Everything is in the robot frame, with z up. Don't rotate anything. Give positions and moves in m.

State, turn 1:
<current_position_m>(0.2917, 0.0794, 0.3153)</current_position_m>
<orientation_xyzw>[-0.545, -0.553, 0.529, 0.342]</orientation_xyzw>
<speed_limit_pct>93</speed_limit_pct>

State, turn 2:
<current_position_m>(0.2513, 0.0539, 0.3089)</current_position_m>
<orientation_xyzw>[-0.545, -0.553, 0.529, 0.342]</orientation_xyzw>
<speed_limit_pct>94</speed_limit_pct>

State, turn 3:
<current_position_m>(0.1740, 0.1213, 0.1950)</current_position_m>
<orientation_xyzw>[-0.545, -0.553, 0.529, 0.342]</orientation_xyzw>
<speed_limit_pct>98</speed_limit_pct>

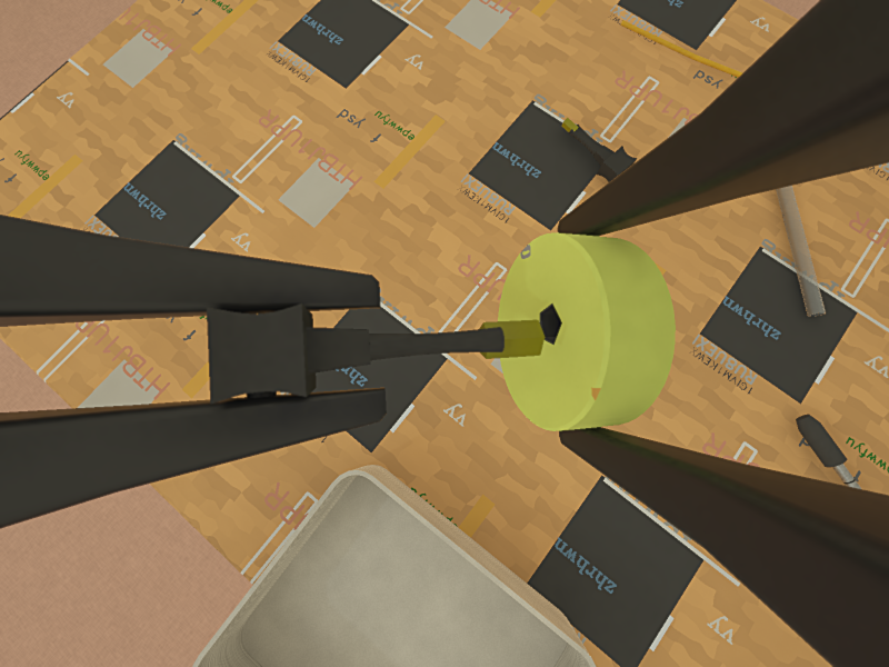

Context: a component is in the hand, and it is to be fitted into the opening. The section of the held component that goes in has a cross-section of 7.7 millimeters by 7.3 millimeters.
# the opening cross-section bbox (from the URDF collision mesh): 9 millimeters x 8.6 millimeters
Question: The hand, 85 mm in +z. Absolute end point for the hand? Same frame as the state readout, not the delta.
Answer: (0.1740, 0.1213, 0.2800)
